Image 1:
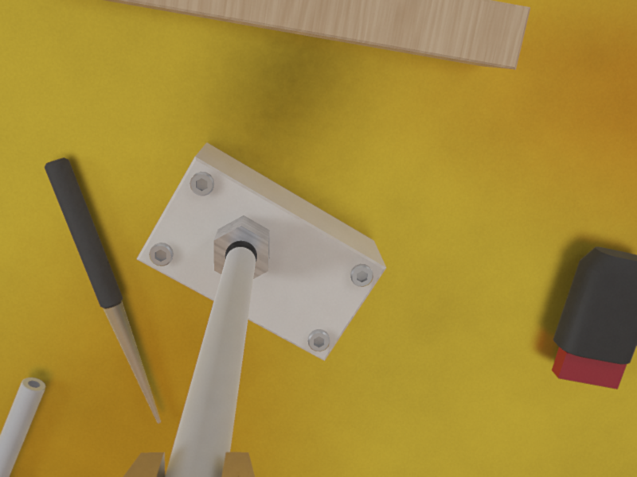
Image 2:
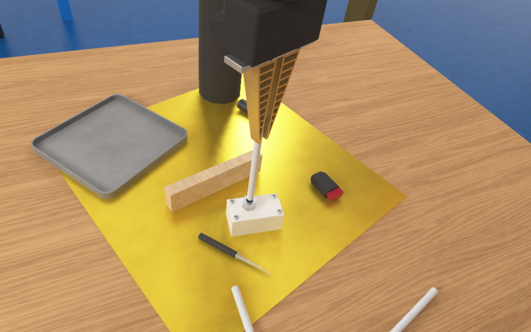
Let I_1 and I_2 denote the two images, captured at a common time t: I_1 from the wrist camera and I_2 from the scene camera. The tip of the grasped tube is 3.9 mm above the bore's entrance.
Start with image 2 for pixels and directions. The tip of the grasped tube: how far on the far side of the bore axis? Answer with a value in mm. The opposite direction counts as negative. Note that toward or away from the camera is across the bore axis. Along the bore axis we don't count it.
-0.1
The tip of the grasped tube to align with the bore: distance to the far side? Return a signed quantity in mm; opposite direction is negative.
0.1
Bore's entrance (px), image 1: (241, 256)
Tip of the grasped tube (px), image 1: (240, 261)
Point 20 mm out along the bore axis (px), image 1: (236, 279)
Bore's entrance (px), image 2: (249, 200)
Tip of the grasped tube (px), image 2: (250, 198)
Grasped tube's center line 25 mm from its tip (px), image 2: (252, 184)
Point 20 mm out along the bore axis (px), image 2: (251, 189)
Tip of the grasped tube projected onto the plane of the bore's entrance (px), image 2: (250, 200)
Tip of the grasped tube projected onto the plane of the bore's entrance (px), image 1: (241, 257)
